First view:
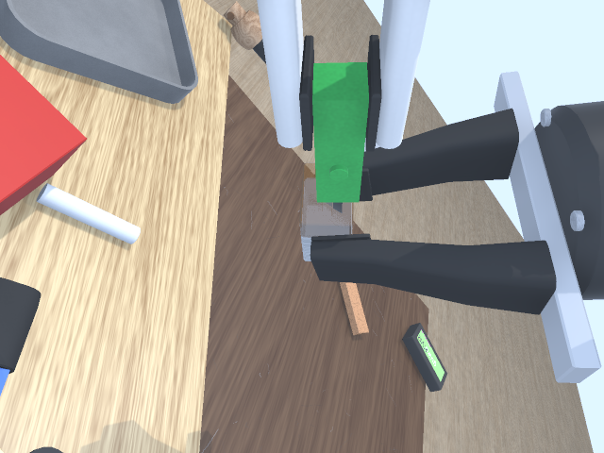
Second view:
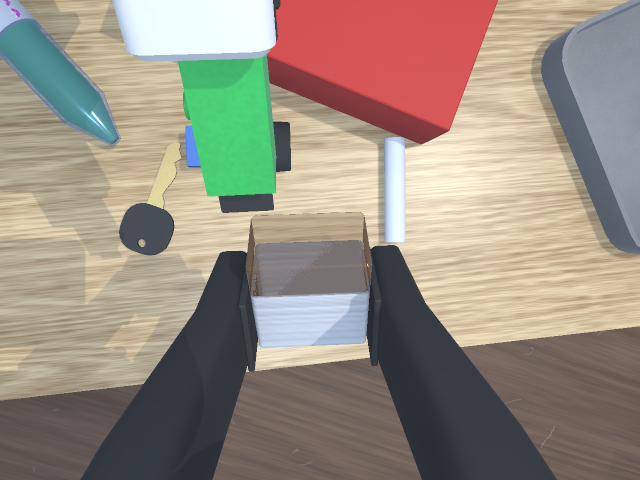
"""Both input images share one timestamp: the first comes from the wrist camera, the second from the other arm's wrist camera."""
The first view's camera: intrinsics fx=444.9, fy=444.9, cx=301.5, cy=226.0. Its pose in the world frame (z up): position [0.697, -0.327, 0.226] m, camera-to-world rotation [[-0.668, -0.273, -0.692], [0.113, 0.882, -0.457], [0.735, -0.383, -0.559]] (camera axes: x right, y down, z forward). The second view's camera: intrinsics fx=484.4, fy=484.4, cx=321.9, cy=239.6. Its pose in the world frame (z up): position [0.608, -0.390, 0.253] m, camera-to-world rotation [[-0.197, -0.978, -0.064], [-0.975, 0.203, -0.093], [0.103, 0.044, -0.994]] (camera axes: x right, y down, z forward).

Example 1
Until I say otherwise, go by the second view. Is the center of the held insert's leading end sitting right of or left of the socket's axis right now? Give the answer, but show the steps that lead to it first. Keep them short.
Leading end at (248, 207), socket at (308, 238)
Gap along the axis ≈ 10.2 mm
Pushed straight in, it lands at (255, 251)
Its miss has a component of 54.3 px left
Scale that way ≈ 5.38 px/mm
Offset = 54.3 / 5.38 = 10.1 mm
Answer: Left
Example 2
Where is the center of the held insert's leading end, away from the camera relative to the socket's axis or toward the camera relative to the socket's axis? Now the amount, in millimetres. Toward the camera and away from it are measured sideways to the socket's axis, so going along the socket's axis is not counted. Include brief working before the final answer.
The second view: leading end at (248, 207), socket at (308, 238)
The first view: leading end at (337, 200), socket at (327, 192)
Let g be the gap along the axis, d the offset away from the second view's camera, and s the offset to the right in the second view
s ≈ -10.1 mm
In the second view it looks 5.6 mm out along the axis: 0.74 g + 0.67 d + 0.05 s = 5.6
In the first view it looks 2.7 mm across the axis (right is positive): -1.0 d - 0.05 s = 2.7
Solving: g = 10.2 mm, d = -2.2 mm
Answer: 2.2 mm toward
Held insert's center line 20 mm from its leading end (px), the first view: (338, 150)
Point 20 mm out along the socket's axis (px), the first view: (326, 147)
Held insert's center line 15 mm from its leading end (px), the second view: (236, 128)
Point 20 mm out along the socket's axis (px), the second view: (303, 146)
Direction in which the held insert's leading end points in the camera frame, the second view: [0.02, 0.74, 0.67]
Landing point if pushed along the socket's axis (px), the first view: (336, 220)
